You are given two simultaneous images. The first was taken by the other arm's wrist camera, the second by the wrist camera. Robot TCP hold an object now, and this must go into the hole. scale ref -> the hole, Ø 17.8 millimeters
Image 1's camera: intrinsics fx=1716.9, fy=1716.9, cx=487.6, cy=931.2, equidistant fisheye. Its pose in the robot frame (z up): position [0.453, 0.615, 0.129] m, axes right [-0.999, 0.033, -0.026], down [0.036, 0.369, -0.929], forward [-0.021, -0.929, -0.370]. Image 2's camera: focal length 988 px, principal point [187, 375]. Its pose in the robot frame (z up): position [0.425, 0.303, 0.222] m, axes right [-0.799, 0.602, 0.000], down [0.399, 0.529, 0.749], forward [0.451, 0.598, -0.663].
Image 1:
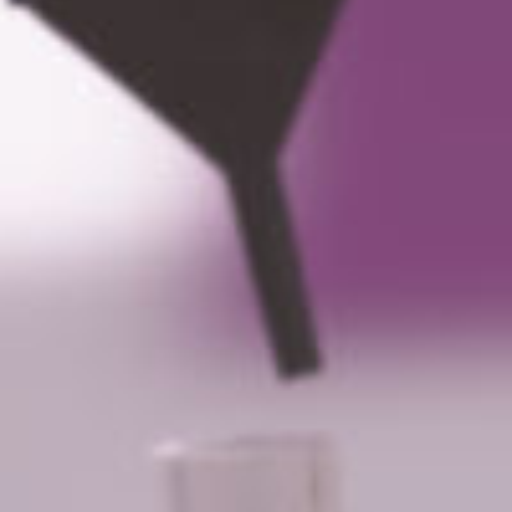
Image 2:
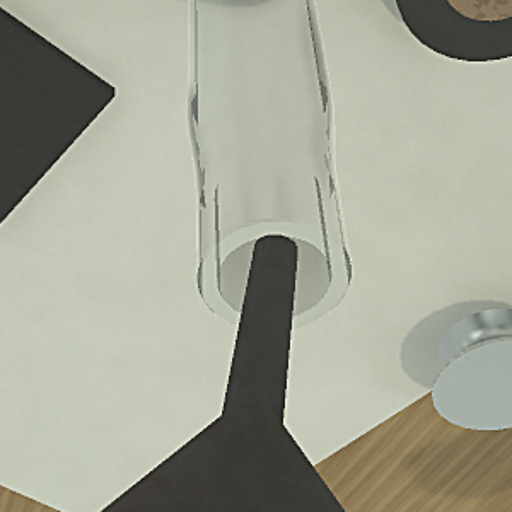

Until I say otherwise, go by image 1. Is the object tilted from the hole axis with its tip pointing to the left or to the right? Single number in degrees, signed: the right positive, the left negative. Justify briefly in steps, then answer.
Tip at [302, 377]
50 mm back along its center line: [214, 20]
If it were straight, that would be at [288, 9]
The difference has a component of 74.9 px to the left
At about 7.67 px/mm, that's 74.9 / 7.67 = 9.8 mm
Its back end leans asin(9.8 / 50) = 11° that way, so its tip points to the right
=> 11

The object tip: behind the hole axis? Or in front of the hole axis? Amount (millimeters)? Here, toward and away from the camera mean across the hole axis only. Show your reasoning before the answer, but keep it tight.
Image 1: tip at [302, 377], hole at [245, 443]
Image 2: tip at [276, 249], hole at [274, 279]
Let g be the gap along the axis, d the offset away from image 1's camera, and s the offset to the right in image 1
s ≈ 7.9 mm
In image 1 it looks 8.5 mm out along the axis: 1.0 g + 0.09 d = 8.5
In image 2 it looks -4.2 mm out along the axis: 0.68 g - 0.6 d - 0.42 s = -4.2
Solving: g = 7.6 mm, d = 10.1 mm
=> behind, 10.1 mm

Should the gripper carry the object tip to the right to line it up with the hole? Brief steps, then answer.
Tip at [302, 377], hole at [245, 443]
Gap along the axis ≈ 7.6 mm
Pushed straight in, it lands at [304, 433]
Its miss has a component of 60.4 px to the right
Scale that way ≈ 7.66 px/mm
Offset = 60.4 / 7.66 = 7.9 mm
=> no
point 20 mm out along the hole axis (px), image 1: [237, 289]
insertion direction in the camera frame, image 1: [0.03, 0.93, 0.37]
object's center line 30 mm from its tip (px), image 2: [250, 430]
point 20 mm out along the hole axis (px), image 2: [282, 376]
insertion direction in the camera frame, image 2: [0.00, -0.75, 0.66]
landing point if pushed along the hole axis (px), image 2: [272, 214]
